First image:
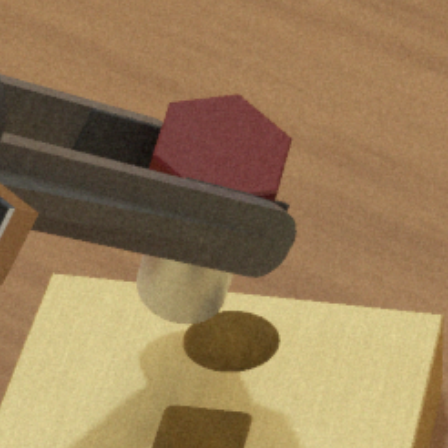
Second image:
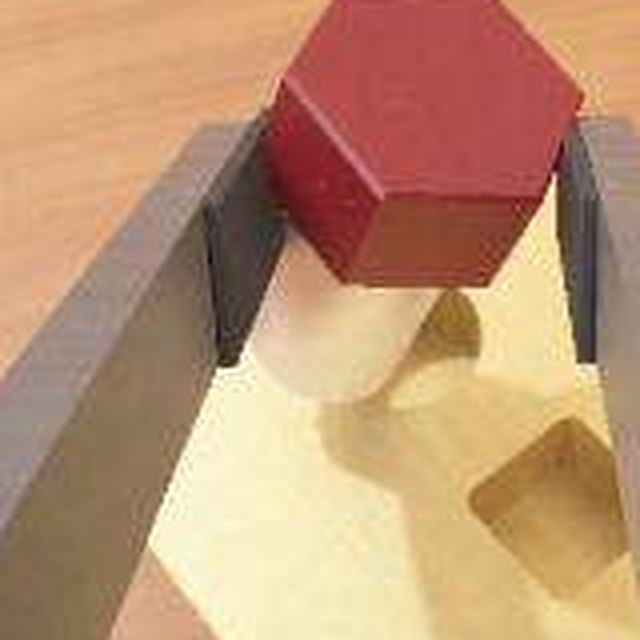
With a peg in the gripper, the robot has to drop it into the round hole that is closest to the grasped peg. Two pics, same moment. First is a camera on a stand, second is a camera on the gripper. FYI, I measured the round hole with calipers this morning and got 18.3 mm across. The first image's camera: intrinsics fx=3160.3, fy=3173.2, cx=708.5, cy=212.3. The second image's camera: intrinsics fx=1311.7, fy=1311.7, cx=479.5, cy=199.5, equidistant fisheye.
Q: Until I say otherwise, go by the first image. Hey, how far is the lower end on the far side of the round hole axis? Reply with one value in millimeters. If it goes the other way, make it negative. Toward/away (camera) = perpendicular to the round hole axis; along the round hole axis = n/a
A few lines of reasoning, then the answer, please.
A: The first image: lower end at [180, 290], round hole at [231, 341]
The second image: lower end at [323, 336], round hole at [404, 336]
Let g be the gap along the axis, d the offset away from the first image's camera, and s the offset to the right in the first image
s ≈ -9.2 mm
In the first image it looks 9.7 mm out along the axis: 0.77 g + 0.64 d + 0.01 s = 9.7
In the second image it looks -8.6 mm across the axis (right is positive): -0.71 d + 0.7 s = -8.6
Solving: g = 10.2 mm, d = 3.0 mm
Final answer: 3.0
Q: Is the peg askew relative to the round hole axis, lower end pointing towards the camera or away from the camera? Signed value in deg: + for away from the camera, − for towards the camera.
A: 15
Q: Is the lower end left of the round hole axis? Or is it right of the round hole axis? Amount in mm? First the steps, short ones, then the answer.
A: Lower end at [180, 290], round hole at [231, 341]
Gap along the axis ≈ 10.2 mm
Pushed straight in, it lands at [181, 332]
Its miss has a component of 49.2 px left
Scale that way ≈ 5.34 px/mm
Offset = 49.2 / 5.34 = 9.2 mm
Final answer: Left, 9.2 mm
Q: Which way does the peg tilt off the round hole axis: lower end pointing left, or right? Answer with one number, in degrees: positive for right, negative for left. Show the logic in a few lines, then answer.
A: Lower end at [180, 290]
30 mm back along its center line: [209, 193]
If it were straight, that would be at [175, 161]
The difference has a component of 32.7 px right
At about 5.58 px/mm, that's 32.7 / 5.58 = 5.9 mm
Its tail end leans asin(5.9 / 30) = 11° that way, so its lower end points left
Final answer: -11
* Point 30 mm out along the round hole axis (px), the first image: [228, 214]
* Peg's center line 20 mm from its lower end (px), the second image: [368, 238]
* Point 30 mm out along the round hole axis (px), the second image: [385, 185]
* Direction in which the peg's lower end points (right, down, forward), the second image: [-0.31, 0.55, 0.78]
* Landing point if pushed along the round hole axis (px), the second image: [333, 379]
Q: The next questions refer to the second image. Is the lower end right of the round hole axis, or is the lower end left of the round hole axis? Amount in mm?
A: Left, 8.9 mm
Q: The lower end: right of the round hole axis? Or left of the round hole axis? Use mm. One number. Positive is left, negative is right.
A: 8.9
